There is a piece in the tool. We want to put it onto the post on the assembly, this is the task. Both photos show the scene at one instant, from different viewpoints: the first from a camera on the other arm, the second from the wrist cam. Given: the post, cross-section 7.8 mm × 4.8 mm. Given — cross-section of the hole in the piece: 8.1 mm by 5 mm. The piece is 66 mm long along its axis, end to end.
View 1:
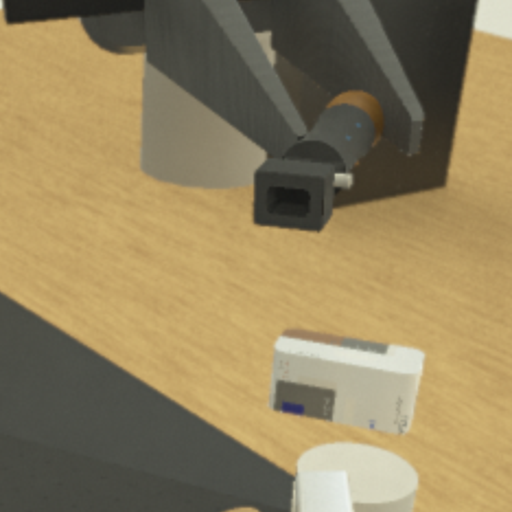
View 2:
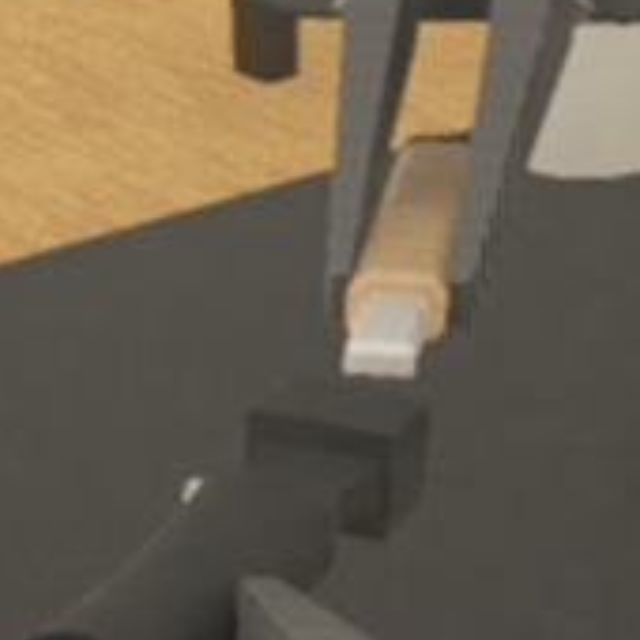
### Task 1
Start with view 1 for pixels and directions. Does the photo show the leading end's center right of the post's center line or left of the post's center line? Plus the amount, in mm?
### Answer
1.0 mm left

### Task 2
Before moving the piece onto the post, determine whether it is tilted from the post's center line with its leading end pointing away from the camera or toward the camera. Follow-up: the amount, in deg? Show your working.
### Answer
Leading end at (287, 201)
50 mm back along its center line: (346, 130)
If it were straight, that would be at (278, 103)
The difference has a component of 32.0 px away from the camera
At about 4.78 px/mm, that's 32.0 / 4.78 = 6.7 mm
Its tail end leans asin(6.7 / 50) = 8° that way, so its leading end points toward the camera
=> 8 degrees toward

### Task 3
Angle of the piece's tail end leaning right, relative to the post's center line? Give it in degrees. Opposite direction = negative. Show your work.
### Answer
Leading end at (287, 201)
50 mm back along its center line: (346, 130)
If it were straight, that would be at (278, 103)
The difference has a component of 65.3 px right
At about 4.78 px/mm, that's 65.3 / 4.78 = 13.7 mm
Its tail end leans asin(13.7 / 50) = 16° that way, so its leading end points left
=> 16

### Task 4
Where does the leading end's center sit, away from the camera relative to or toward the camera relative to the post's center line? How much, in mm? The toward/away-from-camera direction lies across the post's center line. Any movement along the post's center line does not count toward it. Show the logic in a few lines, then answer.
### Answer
View 1: leading end at (287, 201), post at (321, 479)
View 2: leading end at (356, 437), post at (378, 364)
Let g be the gap along the axis, d the offset away from view 1's camera, and s the offset to the right in view 1
s ≈ -1.0 mm
In view 1 it looks 49.6 mm out along the axis: 0.59 g - 0.81 d = 49.6
In view 2 it looks 6.5 mm out along the axis: 0.32 g + 0.94 d + 0.06 s = 6.5
Solving: g = 63.8 mm, d = -14.7 mm
=> 14.7 mm toward

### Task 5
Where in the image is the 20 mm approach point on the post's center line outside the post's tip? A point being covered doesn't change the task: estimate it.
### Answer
(314, 405)

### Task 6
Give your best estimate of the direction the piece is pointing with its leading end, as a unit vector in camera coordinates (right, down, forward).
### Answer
[-0.29, 0.54, -0.79]

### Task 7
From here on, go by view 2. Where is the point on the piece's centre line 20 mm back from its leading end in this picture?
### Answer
(256, 535)

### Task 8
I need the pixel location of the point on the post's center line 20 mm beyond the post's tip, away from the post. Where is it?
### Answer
(360, 422)

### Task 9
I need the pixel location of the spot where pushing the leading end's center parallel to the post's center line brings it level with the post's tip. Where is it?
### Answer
(416, 240)

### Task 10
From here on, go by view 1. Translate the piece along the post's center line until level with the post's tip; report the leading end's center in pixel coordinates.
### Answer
(306, 393)

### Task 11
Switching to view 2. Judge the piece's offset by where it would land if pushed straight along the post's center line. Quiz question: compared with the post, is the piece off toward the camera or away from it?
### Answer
Toward it

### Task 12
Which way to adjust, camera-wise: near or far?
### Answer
Far.
